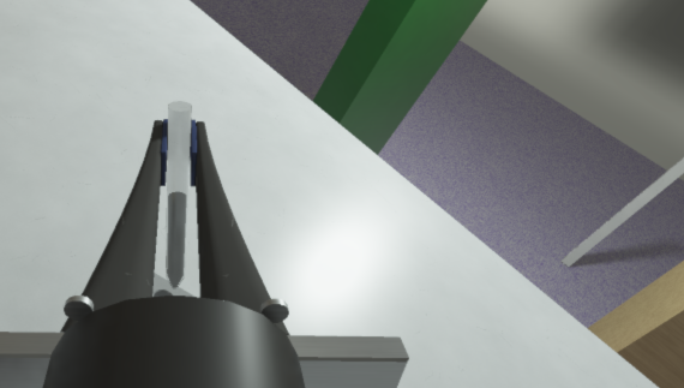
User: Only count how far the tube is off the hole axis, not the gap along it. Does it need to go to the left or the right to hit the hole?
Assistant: left
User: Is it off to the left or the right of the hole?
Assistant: right
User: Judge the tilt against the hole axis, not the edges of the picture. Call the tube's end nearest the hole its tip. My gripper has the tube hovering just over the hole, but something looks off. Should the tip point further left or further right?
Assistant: Further left.
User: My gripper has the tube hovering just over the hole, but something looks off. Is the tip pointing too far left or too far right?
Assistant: Too far right.
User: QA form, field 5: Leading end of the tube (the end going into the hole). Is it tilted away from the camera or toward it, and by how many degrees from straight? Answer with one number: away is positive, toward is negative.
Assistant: -2°
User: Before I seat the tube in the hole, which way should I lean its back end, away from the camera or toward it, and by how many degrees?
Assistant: Toward the camera, by 2 degrees.
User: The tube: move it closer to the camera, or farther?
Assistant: Closer
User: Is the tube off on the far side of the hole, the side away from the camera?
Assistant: Yes
